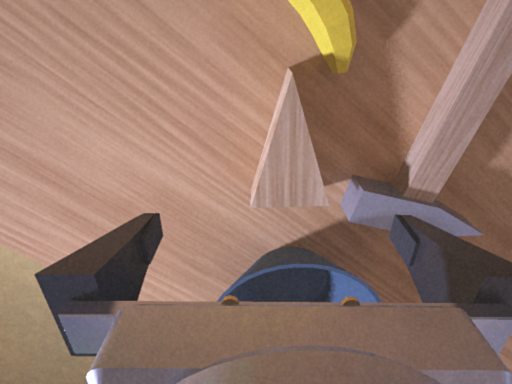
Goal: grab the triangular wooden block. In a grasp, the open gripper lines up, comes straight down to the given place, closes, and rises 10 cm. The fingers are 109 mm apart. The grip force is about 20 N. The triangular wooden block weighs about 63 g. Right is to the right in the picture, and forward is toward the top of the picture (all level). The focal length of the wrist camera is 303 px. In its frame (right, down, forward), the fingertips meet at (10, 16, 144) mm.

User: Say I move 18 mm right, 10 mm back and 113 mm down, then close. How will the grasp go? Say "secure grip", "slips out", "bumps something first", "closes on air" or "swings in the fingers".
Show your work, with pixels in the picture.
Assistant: Open fingertips: (223, 156) and (356, 157)
Their height above the table: 9 mm
Way in: clear.
The fingers overlap it by 23 mm from their tips.
Width at the pads: 45 mm
Once gripped, the pads press on it about 15° from head-on.
Weight: about 63 g
Center of mass: (288, 160), 1 mm horizontally from the middle of where it's gripped
The pads can hold that.
Answer: secure grip
